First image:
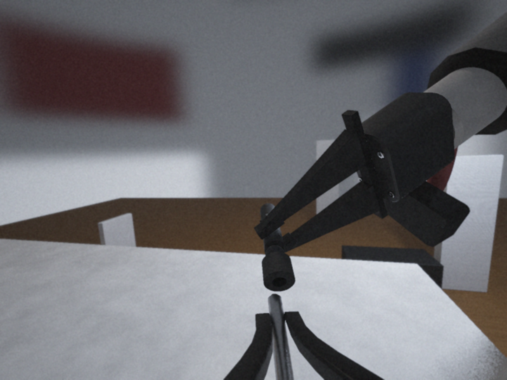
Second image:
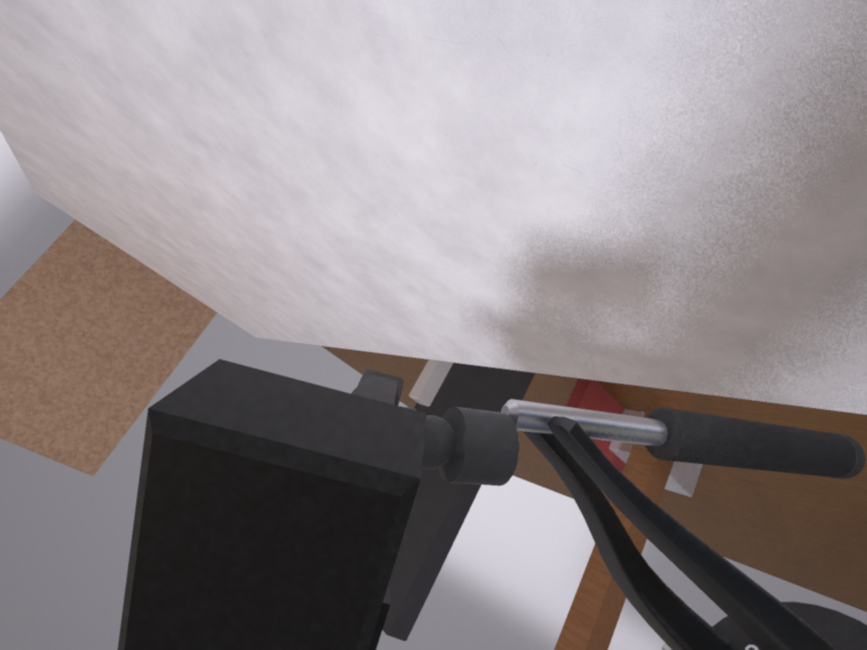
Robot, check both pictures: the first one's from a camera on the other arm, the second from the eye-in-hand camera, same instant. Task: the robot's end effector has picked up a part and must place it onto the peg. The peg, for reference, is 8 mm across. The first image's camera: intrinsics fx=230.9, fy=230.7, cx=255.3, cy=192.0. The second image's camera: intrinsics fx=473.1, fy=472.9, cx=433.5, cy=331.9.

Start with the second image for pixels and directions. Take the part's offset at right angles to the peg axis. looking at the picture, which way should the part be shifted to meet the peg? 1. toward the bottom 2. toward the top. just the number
2
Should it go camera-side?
No.
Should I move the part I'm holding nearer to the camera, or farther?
I should move it farther.
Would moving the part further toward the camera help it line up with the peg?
No
